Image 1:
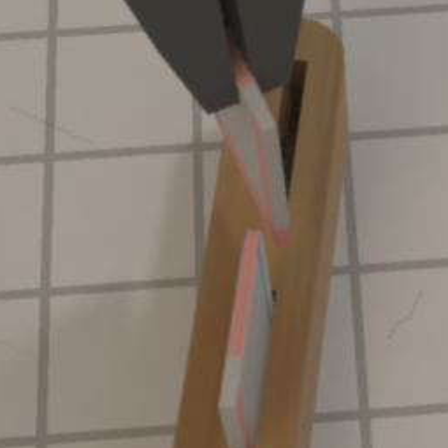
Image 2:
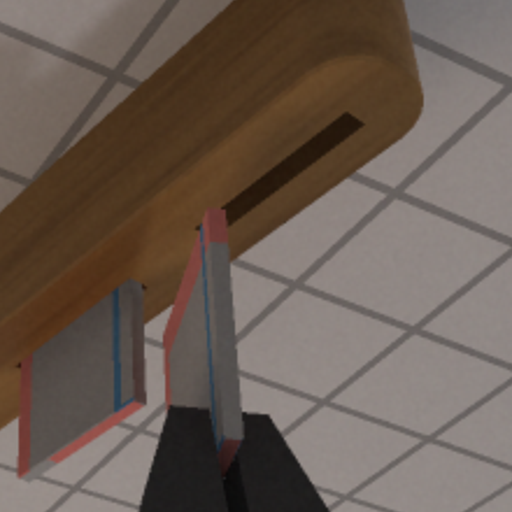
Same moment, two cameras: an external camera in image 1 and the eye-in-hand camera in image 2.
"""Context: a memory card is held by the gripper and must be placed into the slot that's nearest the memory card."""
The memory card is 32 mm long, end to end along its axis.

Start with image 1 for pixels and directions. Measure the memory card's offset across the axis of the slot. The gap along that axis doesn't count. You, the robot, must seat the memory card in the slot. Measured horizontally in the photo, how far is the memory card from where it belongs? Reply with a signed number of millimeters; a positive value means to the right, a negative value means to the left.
-6 mm
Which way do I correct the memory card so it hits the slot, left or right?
right
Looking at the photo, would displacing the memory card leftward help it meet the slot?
No
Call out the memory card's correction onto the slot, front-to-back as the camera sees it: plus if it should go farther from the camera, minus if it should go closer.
+11 mm
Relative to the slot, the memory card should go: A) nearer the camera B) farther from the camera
B
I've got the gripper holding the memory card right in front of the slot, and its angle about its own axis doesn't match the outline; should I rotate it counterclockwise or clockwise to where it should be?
Rotate it 30° clockwise.
